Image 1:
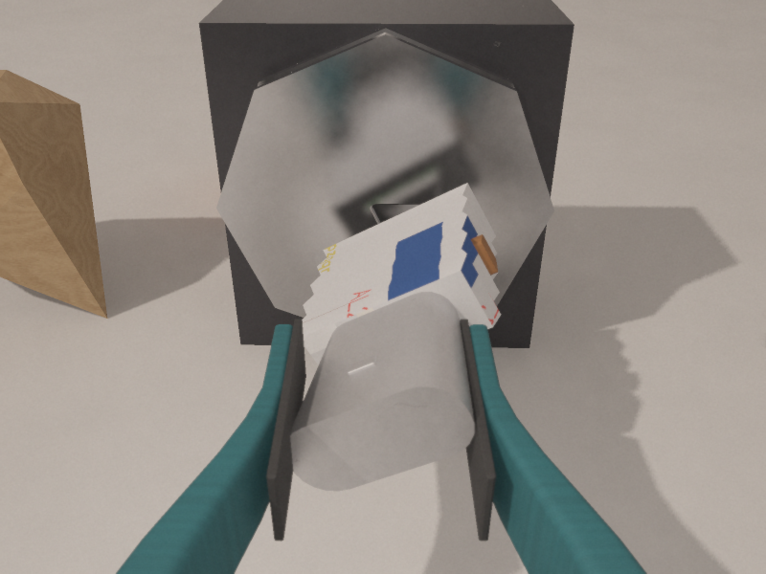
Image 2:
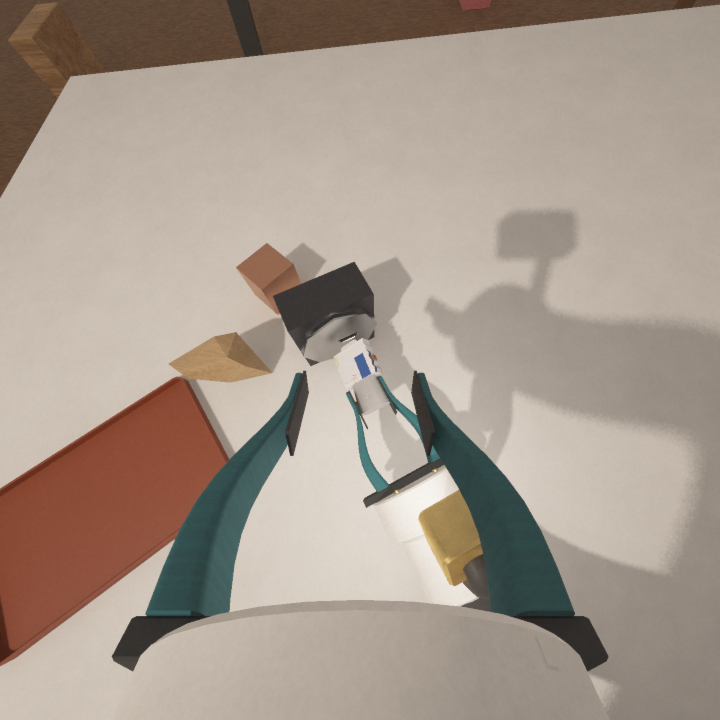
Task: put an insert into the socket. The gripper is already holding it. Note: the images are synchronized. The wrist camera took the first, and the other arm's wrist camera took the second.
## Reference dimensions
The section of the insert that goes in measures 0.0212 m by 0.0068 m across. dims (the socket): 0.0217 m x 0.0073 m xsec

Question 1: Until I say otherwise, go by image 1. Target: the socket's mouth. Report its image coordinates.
(416, 219)
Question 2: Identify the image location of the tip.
(409, 231)
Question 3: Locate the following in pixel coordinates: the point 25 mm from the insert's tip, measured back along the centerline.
(400, 287)
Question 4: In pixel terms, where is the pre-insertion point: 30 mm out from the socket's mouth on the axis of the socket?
(420, 285)
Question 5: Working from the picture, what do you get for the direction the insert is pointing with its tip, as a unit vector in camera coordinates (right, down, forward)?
[0.11, -0.53, 0.84]
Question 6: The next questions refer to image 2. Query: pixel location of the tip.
(349, 344)
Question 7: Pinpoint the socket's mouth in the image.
(348, 337)
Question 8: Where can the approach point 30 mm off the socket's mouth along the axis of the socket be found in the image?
(361, 363)
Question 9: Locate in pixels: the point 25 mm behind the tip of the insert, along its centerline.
(358, 366)
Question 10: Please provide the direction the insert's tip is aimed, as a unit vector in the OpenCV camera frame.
[-0.35, -0.86, 0.36]
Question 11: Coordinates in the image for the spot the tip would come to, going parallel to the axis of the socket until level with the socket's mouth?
(346, 338)
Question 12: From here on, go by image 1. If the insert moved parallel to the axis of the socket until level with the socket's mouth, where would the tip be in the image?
(409, 218)
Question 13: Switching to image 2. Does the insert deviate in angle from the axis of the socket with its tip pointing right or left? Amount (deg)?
5 degrees right
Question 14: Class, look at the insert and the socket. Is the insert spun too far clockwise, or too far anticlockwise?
anticlockwise
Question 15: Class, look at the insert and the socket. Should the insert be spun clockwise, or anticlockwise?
clockwise
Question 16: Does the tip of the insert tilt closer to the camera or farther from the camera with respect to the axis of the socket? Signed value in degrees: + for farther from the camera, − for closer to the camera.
1
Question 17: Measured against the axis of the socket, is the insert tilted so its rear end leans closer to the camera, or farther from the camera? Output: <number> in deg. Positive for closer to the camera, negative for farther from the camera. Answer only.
1
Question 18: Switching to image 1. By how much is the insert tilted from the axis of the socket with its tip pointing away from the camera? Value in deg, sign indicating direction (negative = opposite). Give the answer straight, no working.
1
